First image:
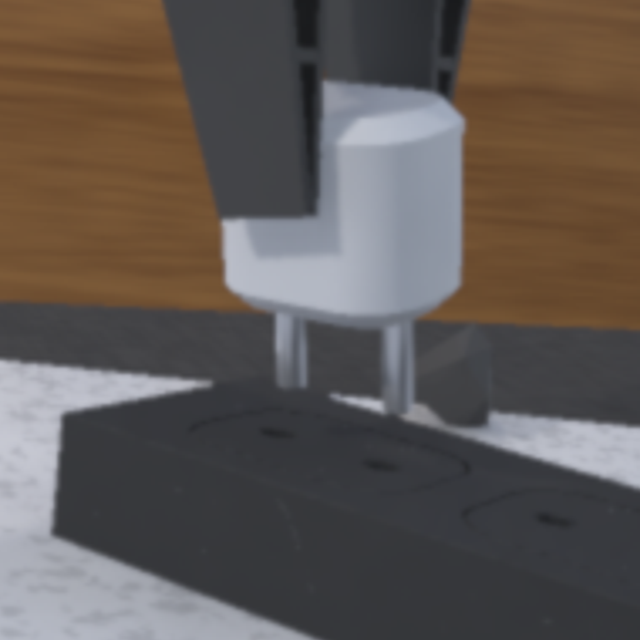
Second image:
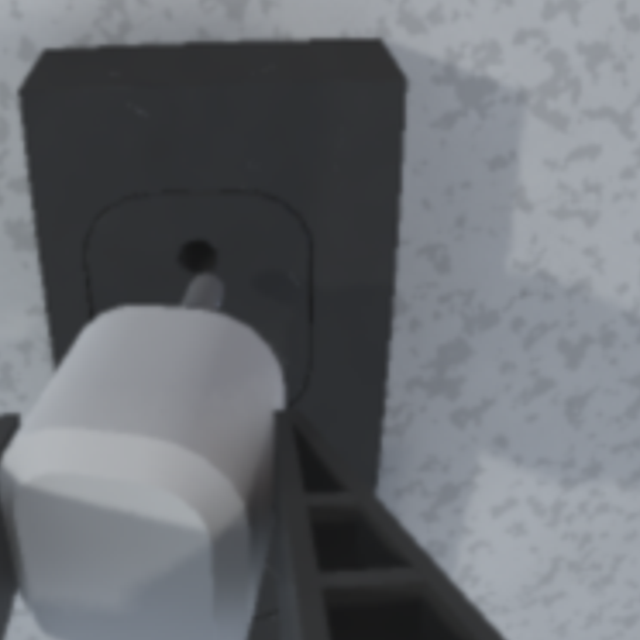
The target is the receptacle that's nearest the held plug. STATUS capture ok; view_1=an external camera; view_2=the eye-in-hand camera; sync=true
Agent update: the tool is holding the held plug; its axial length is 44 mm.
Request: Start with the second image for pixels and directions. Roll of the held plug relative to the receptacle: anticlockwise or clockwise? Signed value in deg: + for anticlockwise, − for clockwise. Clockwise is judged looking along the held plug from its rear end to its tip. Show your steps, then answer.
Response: Across its tip, its midline runs from [195, 349] to [225, 351]
Matched to the receptacle, that would run from [195, 349] to [225, 351]
So it's rolled about 0°
So: 0

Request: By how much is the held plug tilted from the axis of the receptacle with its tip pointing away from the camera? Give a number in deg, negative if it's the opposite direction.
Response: 2

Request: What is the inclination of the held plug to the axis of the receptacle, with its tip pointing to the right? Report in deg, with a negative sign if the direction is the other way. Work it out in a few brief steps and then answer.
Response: Tip at [210, 350]
30 mm back along its center line: [153, 493]
If it were straight, that would be at [209, 507]
The difference has a component of 55.9 px to the left
At about 9.36 px/mm, that's 55.9 / 9.36 = 6.0 mm
Its rear end leans asin(6.0 / 30) = 12° that way, so its tip points to the right
So: 12

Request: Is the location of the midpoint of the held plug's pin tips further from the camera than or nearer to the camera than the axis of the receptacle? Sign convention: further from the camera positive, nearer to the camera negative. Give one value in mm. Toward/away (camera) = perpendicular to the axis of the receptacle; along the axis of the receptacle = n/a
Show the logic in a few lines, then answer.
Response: The second image: tip at [210, 350], receptacle at [201, 317]
The first image: tip at [344, 399], receptacle at [329, 448]
Let g be the gap along the axis, d the offset away from the second image's camera, and s the offset to the right in the second image
s ≈ 1.4 mm
In the second image it looks 4.4 mm out along the axis: 0.54 g + 0.84 d - 0.01 s = 4.4
In the first image it looks 7.6 mm out along the axis: 0.97 g - 0.15 d + 0.21 s = 7.6
Solving: g = 7.6 mm, d = 0.4 mm
So: 0.4

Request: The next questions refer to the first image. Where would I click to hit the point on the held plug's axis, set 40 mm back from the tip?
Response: [339, 128]

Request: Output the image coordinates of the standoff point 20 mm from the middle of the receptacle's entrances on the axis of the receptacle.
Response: [348, 317]

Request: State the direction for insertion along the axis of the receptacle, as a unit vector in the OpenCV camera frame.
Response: [-0.12, 0.94, 0.32]

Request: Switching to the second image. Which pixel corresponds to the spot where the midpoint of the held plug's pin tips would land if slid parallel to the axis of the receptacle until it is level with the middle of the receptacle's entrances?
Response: [210, 319]

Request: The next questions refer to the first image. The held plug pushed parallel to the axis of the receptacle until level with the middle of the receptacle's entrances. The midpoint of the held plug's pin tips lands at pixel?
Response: [337, 448]
